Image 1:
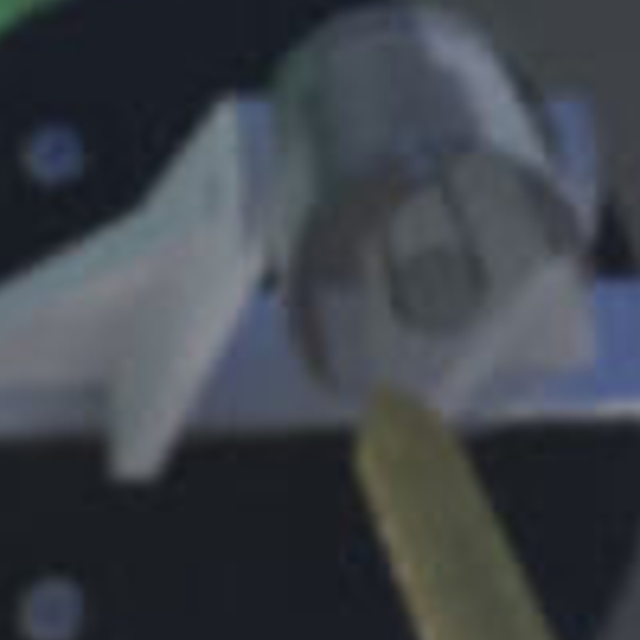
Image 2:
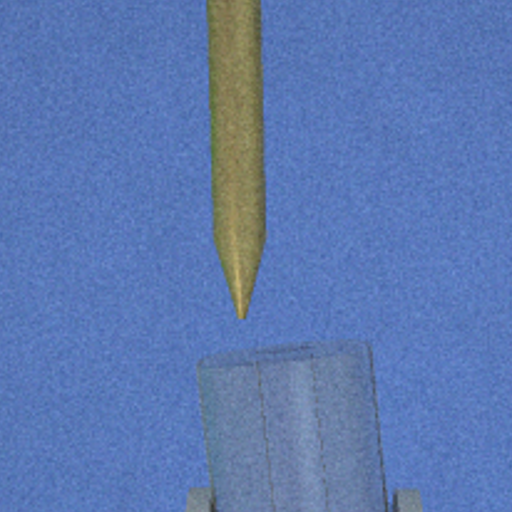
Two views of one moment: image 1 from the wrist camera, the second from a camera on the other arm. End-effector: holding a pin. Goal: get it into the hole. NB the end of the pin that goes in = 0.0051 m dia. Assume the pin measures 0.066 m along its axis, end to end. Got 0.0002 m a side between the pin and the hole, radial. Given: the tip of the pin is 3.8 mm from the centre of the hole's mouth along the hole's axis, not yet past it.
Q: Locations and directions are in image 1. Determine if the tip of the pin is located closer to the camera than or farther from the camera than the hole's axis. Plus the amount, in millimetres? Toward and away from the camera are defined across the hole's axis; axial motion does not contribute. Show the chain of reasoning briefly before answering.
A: Image 1: leading end at (379, 387), hole at (439, 291)
Image 2: leading end at (241, 318), hole at (283, 350)
Let g be the gap along the axis, d the offset away from image 1's camera, and s the offset to the right in image 1
s ≈ -4.6 mm
In image 1 it looks 3.8 mm out along the axis: 0.39 g + 0.92 d + 0.04 s = 3.8
In image 2 it looks 3.4 mm out along the axis: 1.0 g - 0.08 d + 0.02 s = 3.4
Solving: g = 3.7 mm, d = 2.8 mm
Answer: Farther, 2.8 mm
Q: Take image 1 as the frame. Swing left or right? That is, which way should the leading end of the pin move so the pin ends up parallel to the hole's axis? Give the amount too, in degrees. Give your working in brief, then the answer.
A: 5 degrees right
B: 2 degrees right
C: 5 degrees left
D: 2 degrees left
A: Leading end at (379, 387)
20 mm back along its center line: (456, 570)
If it were straight, that would be at (419, 570)
The difference has a component of 35.7 px right
At about 21.57 px/mm, that's 35.7 / 21.57 = 1.7 mm
Its back end leans asin(1.7 / 20) = 5° that way, so its leading end points left
Answer: A
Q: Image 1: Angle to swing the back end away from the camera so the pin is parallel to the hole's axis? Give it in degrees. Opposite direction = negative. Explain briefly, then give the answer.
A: Leading end at (379, 387)
20 mm back along its center line: (456, 570)
If it were straight, that would be at (419, 570)
The difference has a component of 12.2 px farther from the camera
At about 19.85 px/mm, that's 12.2 / 19.85 = 0.6 mm
Its back end leans asin(0.6 / 20) = 2° that way, so its leading end points closer to the camera
Answer: -2
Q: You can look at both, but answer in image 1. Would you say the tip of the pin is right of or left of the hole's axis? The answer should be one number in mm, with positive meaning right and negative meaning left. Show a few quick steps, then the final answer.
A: Leading end at (379, 387), hole at (439, 291)
Gap along the axis ≈ 3.8 mm
Pushed straight in, it lands at (372, 358)
Its miss has a component of 81.3 px left
Scale that way ≈ 17.72 px/mm
Offset = 81.3 / 17.72 = 4.6 mm
Answer: -4.6
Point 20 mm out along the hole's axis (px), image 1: (488, 451)
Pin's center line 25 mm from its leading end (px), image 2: (235, 52)
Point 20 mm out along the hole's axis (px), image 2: (261, 148)
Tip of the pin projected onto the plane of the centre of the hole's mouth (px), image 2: (246, 357)
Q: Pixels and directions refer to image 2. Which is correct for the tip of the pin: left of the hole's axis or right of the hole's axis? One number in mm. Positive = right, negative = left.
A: -3.7
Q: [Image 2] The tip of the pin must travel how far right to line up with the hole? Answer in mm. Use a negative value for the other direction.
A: 3.7
